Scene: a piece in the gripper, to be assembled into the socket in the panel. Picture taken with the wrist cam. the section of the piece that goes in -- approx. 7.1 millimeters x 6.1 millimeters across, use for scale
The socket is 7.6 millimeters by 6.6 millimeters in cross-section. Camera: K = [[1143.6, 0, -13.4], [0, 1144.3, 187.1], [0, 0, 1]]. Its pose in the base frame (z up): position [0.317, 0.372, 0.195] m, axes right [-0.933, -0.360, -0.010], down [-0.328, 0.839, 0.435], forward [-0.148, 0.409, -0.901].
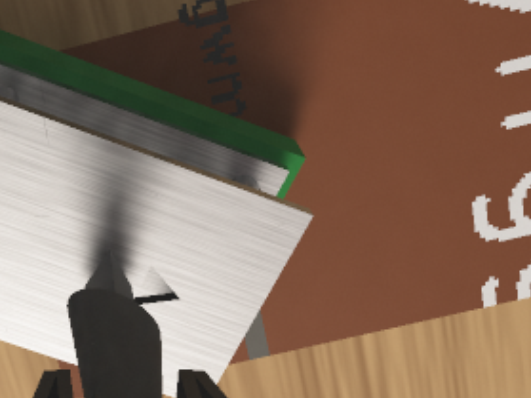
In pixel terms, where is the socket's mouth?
[154, 290]

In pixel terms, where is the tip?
[108, 273]

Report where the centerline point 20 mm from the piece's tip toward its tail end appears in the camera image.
[116, 337]

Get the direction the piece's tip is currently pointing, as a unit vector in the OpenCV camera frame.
[0.05, -0.36, 0.93]

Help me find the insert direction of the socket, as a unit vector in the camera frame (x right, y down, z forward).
[0.01, -0.43, 0.90]

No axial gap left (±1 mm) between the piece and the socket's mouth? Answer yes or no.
Yes

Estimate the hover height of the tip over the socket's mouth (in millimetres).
0

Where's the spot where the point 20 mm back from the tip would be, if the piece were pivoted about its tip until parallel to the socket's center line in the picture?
[121, 347]

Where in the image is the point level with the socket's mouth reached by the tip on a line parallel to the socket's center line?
[108, 271]

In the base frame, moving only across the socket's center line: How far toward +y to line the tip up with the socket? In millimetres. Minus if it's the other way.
0

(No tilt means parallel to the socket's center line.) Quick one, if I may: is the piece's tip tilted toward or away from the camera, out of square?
Away

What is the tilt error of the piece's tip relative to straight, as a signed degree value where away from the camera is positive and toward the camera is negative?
+5°

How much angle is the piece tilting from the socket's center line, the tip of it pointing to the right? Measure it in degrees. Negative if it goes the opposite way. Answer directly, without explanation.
1

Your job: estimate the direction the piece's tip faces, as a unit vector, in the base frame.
[-0.07, 0.06, -1.00]

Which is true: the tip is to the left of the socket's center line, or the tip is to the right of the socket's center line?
Left

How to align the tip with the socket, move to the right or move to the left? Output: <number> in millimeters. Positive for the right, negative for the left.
6

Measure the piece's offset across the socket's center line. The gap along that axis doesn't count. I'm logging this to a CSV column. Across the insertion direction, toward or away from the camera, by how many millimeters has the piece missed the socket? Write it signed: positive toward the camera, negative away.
5

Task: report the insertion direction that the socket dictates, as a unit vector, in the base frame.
[0.00, 0.00, -1.00]

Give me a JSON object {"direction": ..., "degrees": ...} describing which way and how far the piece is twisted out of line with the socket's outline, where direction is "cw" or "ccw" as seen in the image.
{"direction": "cw", "degrees": 9}
